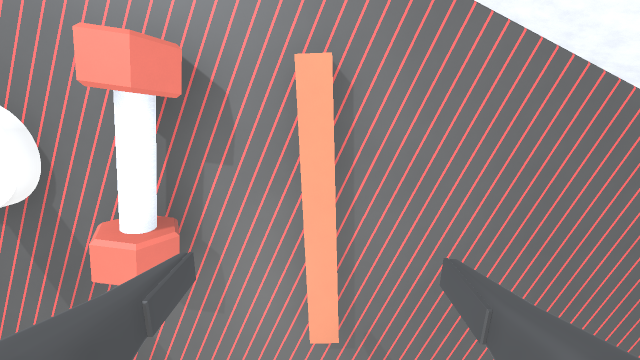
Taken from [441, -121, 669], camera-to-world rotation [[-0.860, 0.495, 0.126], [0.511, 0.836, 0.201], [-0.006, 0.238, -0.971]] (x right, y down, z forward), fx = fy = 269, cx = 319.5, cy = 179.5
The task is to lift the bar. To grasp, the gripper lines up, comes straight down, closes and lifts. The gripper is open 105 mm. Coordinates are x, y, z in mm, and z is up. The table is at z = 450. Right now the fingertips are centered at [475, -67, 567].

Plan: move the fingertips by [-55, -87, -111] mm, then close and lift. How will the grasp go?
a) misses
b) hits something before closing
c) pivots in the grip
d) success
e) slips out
d

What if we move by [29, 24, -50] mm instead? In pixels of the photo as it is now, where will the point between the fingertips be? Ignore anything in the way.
[298, 274]

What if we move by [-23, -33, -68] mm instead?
[323, 153]

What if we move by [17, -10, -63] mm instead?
[289, 214]

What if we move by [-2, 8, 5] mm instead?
[332, 288]
